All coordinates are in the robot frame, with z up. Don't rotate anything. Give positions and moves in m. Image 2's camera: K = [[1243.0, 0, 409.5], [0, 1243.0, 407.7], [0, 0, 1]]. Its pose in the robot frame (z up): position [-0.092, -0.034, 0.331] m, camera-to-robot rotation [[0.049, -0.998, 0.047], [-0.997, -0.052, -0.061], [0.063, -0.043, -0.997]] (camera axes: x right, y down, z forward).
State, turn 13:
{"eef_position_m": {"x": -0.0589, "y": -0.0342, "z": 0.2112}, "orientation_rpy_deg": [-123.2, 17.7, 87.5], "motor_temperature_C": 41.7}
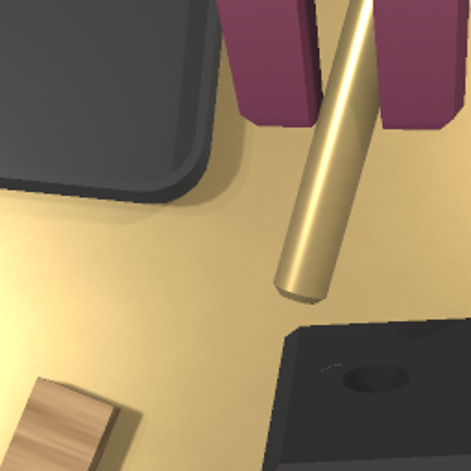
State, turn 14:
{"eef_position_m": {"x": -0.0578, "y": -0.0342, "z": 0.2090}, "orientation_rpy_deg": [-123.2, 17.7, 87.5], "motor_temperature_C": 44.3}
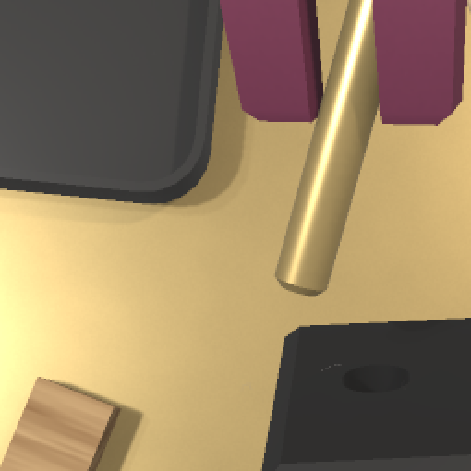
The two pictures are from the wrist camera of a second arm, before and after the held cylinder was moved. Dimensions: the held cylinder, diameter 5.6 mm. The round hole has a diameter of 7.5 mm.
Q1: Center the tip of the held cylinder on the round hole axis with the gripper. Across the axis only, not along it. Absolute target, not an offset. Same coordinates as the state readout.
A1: {"x": -0.0576, "y": -0.0417, "z": 0.2106}
